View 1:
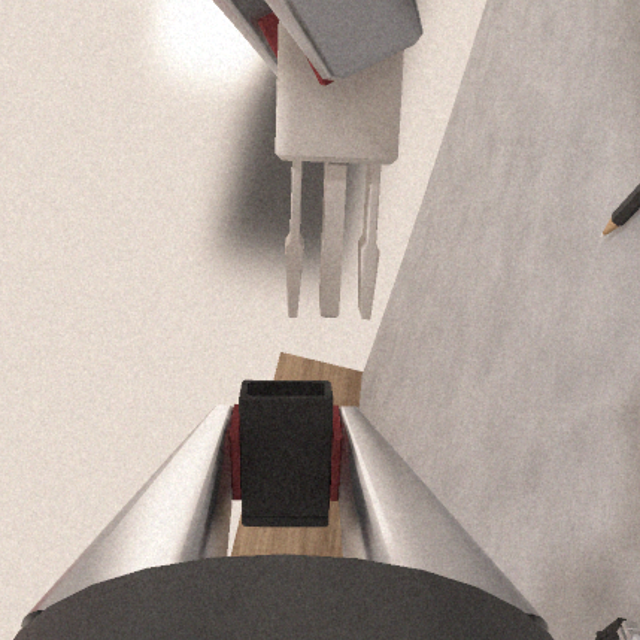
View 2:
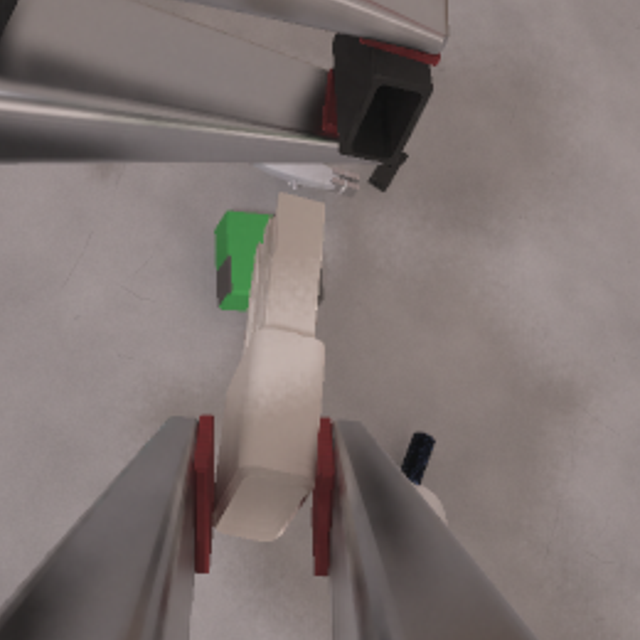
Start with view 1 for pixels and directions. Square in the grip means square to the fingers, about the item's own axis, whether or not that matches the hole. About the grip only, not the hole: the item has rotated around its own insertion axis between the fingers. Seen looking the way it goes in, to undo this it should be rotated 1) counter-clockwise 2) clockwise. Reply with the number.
1

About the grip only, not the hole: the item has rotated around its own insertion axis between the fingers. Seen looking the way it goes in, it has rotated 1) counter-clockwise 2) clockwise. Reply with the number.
2

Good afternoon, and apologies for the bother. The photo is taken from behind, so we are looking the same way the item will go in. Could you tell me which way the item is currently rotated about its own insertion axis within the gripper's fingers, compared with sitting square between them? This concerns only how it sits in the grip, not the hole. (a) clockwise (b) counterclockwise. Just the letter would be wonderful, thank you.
a

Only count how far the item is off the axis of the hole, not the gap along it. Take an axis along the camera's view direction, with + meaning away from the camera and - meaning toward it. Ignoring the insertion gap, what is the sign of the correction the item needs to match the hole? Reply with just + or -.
+

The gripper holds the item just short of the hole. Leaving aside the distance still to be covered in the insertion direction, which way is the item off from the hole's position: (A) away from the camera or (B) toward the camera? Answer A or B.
B

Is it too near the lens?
Yes

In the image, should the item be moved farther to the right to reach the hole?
No

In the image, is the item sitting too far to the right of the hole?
Yes

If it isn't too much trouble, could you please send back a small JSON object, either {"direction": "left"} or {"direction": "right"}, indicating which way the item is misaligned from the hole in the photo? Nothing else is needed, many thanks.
{"direction": "right"}

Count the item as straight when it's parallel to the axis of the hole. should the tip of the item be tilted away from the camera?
no

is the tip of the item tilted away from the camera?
yes
